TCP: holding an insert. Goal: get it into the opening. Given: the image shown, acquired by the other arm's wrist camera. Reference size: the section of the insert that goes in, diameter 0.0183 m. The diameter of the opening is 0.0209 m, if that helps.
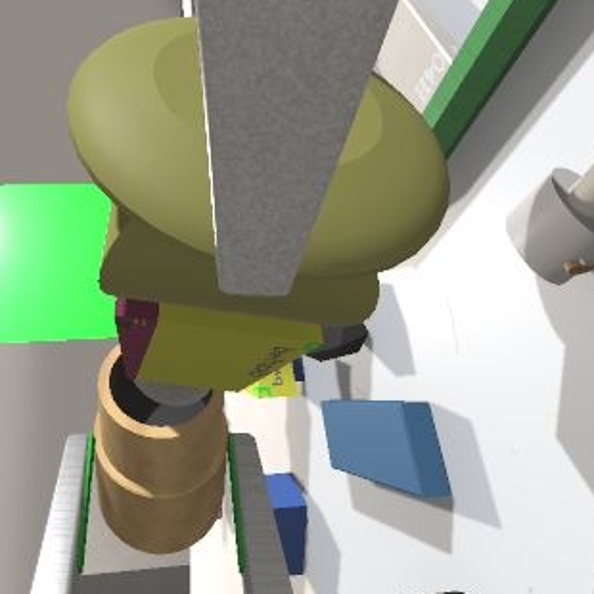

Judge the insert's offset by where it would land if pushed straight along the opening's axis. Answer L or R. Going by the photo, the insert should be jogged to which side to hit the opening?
L
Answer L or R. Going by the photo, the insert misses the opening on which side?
R
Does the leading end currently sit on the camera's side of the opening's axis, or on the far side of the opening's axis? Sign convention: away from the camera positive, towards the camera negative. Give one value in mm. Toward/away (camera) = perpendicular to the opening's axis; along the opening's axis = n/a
0.7
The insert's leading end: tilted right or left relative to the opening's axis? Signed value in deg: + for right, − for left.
-9
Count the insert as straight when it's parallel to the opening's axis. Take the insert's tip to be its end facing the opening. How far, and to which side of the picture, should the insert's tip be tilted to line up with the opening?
9° to the right
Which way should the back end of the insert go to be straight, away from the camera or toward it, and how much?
Away from the camera, 16 degrees.
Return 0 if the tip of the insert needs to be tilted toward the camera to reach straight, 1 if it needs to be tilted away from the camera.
0
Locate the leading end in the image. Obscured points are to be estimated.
(171, 359)
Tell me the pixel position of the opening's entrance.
(161, 378)
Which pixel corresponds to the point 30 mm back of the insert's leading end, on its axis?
(203, 269)
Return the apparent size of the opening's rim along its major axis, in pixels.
105 px
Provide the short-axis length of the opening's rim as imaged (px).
88 px
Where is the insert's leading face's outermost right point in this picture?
(215, 363)
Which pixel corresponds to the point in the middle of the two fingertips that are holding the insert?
(225, 152)
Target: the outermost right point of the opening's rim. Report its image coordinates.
(214, 379)
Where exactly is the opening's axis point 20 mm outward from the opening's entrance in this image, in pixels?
(162, 298)
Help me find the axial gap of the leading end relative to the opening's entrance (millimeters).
4.4 mm
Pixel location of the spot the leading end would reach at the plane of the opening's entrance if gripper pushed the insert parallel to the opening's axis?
(171, 375)
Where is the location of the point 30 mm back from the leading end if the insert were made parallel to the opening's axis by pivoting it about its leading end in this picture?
(174, 230)
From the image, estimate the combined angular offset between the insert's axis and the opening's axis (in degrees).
18 deg
